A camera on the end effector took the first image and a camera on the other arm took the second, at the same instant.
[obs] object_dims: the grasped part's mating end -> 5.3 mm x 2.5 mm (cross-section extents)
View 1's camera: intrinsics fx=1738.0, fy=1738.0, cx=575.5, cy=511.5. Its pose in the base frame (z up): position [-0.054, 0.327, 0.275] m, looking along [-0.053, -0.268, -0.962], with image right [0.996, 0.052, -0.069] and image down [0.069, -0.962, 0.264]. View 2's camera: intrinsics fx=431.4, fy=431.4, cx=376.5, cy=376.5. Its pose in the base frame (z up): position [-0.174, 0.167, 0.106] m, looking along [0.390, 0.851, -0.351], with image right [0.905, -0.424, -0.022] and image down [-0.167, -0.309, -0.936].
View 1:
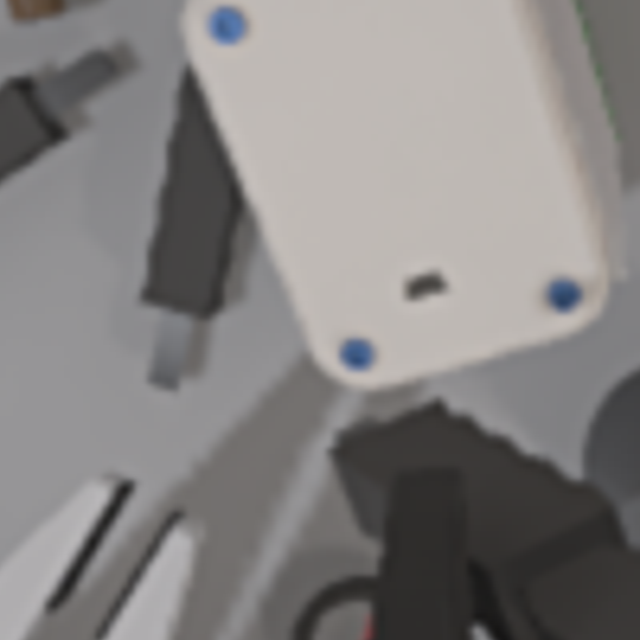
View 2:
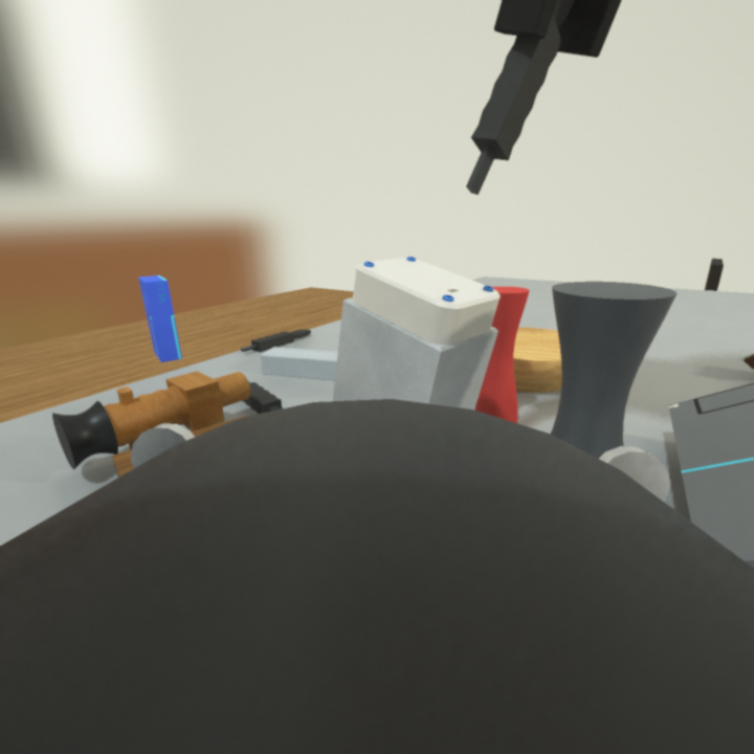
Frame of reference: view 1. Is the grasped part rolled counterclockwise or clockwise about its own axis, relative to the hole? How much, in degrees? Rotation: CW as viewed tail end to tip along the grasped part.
Hard to tell from this view: somewhere between 6 degrees clockwise and 29 degrees counterclockwise. A closer look or another angle would help.
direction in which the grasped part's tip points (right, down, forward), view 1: [-0.41, -0.25, 0.88]
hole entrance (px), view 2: [452, 290]
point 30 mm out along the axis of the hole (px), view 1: [400, 393]
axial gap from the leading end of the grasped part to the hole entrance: 3.38 cm
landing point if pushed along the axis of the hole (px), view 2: [447, 293]
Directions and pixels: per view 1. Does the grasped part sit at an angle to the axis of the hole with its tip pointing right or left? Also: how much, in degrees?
left, 20 degrees
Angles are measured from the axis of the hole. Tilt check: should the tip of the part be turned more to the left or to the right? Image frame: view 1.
right
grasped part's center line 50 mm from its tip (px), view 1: [564, 581]
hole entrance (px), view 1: [424, 285]
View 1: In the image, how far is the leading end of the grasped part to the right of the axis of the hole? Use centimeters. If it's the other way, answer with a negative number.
-0.32
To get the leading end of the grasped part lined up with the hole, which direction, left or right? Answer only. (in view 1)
right
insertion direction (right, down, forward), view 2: [-0.14, 0.86, 0.49]
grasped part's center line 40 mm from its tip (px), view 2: [527, 64]
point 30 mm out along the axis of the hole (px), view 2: [473, 202]
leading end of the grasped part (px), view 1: [356, 434]
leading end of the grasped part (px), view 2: [471, 190]
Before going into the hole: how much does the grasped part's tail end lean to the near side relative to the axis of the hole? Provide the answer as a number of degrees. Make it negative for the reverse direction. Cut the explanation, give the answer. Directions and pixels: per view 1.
18
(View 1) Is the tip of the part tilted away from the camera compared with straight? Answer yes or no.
yes
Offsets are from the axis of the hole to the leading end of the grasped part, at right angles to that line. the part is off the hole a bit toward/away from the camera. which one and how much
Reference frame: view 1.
away, 3.7 mm
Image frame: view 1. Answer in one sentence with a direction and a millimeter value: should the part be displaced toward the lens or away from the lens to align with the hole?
It should be displaced 3.7 mm toward the lens.
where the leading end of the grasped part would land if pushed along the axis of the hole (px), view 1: [390, 308]
